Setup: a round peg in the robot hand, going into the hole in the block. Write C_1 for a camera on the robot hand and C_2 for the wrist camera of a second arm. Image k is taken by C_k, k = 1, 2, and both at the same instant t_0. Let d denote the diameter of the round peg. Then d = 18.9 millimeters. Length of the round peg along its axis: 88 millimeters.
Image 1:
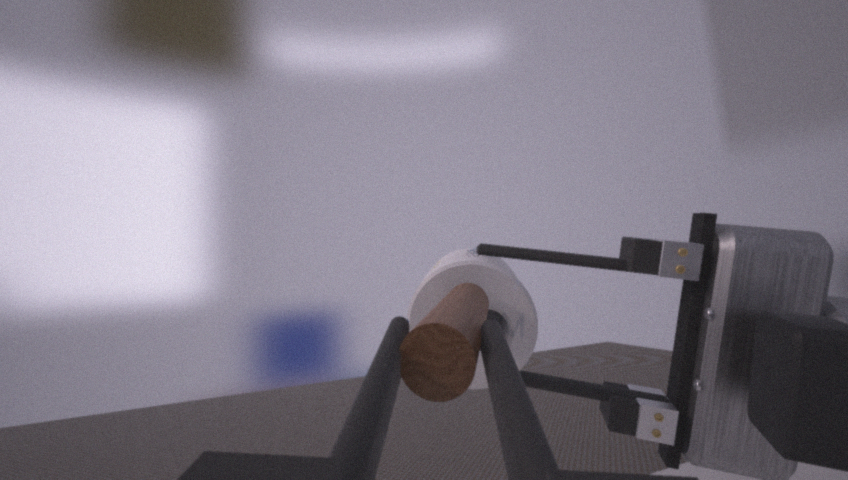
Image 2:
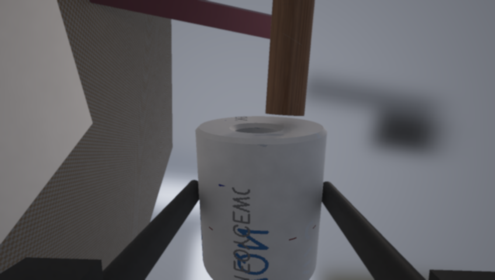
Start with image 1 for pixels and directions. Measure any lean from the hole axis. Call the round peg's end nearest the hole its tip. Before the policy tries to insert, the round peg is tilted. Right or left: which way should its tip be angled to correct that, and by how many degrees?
Left, 5 degrees
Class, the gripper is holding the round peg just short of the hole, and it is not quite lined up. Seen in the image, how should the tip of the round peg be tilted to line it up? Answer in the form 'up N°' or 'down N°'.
up 3°
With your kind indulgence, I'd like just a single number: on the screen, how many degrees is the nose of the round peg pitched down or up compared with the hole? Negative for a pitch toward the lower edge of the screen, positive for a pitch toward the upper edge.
-3°
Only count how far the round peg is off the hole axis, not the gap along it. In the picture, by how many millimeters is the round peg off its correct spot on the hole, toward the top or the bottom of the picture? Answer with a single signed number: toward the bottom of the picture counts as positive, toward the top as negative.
-14 mm
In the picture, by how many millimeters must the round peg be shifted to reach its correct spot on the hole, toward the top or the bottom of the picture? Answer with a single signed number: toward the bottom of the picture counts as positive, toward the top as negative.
+14 mm
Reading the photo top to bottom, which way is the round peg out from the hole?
Toward the top
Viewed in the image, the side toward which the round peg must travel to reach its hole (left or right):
Right
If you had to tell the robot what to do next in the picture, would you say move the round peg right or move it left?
I'd say move it right.
